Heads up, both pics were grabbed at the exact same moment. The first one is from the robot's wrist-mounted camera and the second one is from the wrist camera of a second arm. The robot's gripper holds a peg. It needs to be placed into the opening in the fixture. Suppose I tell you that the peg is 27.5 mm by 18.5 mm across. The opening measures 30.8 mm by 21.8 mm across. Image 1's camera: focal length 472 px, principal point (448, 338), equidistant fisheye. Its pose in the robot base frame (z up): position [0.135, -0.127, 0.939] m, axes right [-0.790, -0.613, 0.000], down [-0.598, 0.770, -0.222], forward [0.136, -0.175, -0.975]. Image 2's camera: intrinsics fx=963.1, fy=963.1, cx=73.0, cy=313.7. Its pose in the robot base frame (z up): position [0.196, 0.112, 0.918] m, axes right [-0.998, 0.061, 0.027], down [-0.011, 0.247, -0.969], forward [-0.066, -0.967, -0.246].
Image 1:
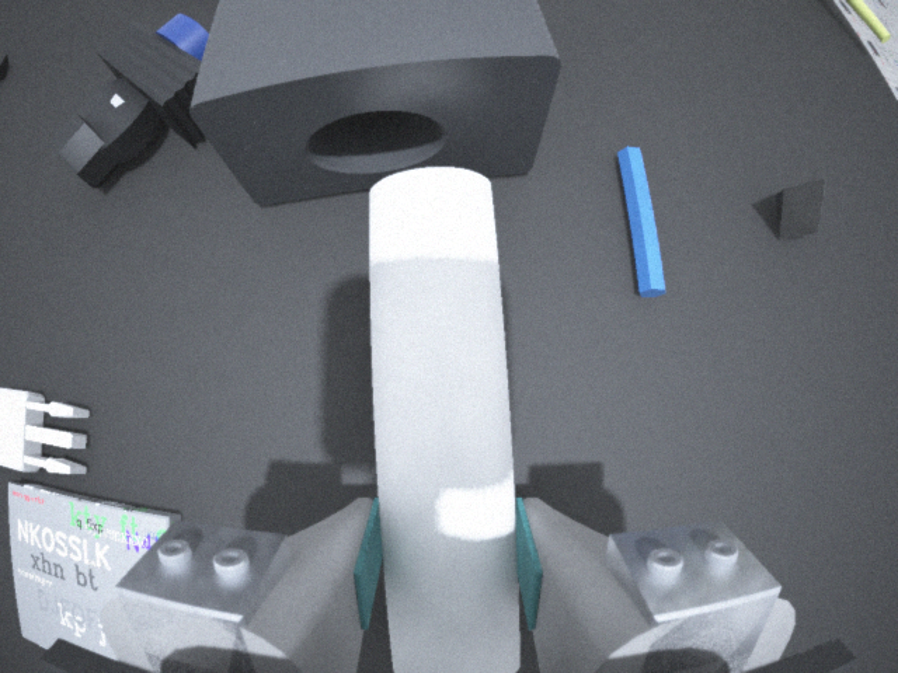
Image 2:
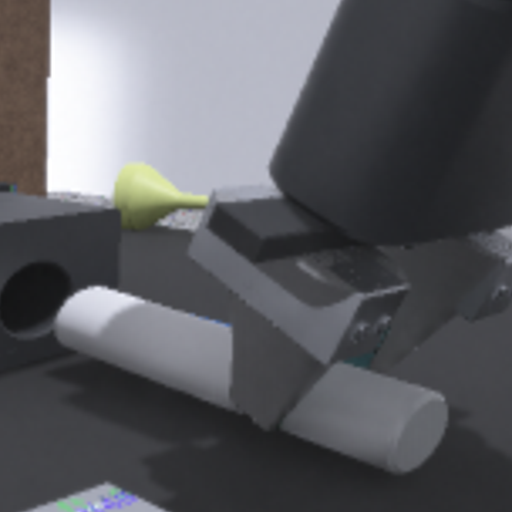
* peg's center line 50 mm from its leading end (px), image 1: (441, 410)
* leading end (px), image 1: (429, 185)
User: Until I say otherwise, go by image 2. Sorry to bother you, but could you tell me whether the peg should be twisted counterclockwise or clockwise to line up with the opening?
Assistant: Clockwise
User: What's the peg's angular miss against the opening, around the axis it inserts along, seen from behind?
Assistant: 4 degrees counterclockwise
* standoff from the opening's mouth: 9.6 mm
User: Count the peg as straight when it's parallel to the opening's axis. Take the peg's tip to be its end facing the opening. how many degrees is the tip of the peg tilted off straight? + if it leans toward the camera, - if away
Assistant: -2°
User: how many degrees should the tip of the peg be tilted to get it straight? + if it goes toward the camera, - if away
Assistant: +2°
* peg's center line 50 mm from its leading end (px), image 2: (217, 362)
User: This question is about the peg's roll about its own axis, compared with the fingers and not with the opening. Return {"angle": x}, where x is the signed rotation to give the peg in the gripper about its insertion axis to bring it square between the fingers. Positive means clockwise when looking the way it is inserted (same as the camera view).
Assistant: {"angle": 4}
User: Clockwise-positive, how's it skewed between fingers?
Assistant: -4°
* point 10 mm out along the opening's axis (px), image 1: (377, 180)
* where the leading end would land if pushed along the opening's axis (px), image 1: (425, 151)
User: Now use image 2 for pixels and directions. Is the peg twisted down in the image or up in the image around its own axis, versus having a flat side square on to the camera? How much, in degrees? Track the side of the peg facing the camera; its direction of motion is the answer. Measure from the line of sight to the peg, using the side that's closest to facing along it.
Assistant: down, 26°
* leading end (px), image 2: (85, 316)
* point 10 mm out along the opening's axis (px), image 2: (61, 305)
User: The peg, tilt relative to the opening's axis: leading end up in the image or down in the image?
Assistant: up
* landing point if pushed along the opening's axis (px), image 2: (61, 310)
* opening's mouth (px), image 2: (36, 299)
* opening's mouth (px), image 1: (375, 144)
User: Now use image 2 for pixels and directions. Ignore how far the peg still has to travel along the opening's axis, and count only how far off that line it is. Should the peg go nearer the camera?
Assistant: Yes
